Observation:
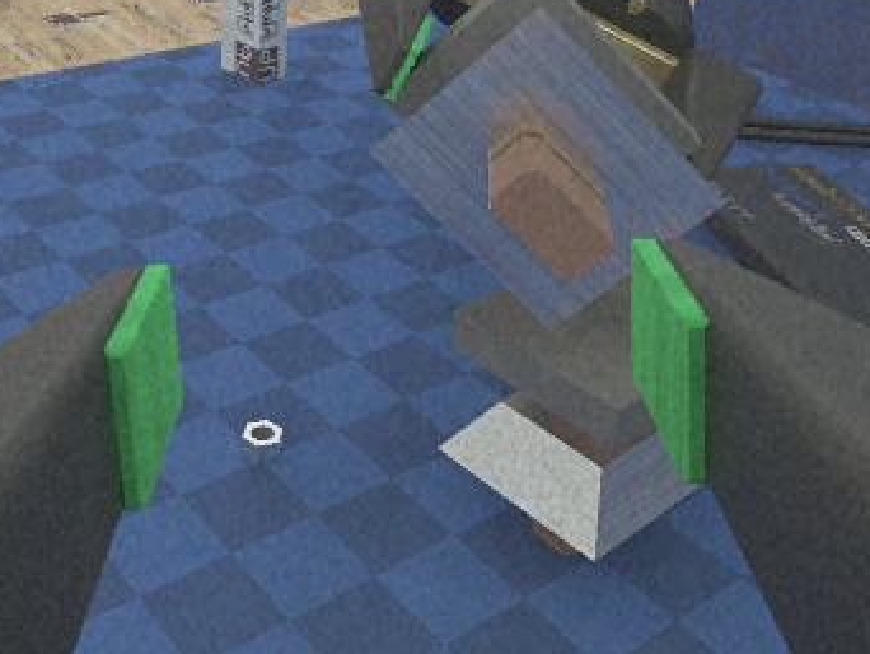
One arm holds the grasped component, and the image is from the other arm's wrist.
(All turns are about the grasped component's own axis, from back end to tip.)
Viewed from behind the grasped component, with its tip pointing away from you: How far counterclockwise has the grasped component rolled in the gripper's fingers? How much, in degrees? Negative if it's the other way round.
20
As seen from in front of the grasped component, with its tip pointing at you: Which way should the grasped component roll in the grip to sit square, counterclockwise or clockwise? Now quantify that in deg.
20 degrees counterclockwise
